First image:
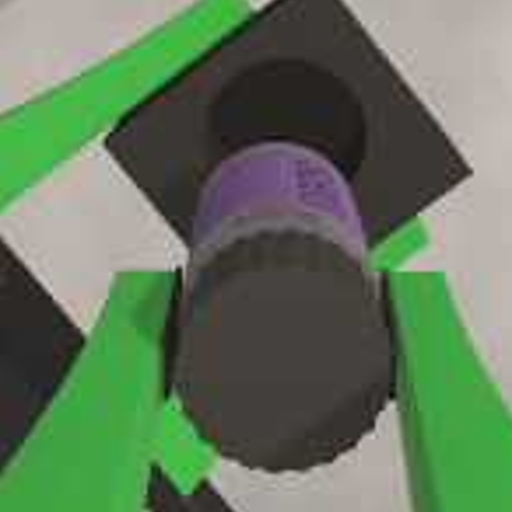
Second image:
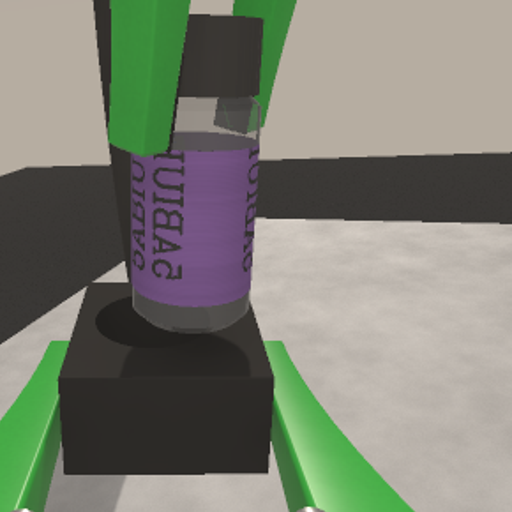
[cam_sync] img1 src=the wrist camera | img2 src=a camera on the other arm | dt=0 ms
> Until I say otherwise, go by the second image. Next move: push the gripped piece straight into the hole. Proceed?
Not yet. Shift the gripped piece 7.3 mm left and 7.3 mm away from the camera. Then guide it straight in.

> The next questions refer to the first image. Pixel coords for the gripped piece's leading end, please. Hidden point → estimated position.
(276, 216)

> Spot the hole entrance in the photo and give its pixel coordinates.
(285, 137)

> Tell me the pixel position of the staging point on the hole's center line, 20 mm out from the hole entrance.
(285, 170)

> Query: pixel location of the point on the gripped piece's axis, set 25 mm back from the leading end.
(279, 274)

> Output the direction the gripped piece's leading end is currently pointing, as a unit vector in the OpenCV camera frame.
[-0.06, -0.13, 0.99]

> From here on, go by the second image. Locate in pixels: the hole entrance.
(153, 318)

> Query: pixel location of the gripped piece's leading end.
(190, 310)

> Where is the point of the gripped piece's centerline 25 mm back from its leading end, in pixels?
(194, 182)

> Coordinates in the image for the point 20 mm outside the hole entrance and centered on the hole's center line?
(152, 226)

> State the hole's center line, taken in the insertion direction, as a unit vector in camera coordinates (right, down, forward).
[0.00, 0.95, 0.31]

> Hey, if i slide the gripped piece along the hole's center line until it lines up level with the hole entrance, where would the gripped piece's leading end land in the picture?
(189, 336)

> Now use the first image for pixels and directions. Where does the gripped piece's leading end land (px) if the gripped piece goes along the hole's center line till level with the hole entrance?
(276, 205)
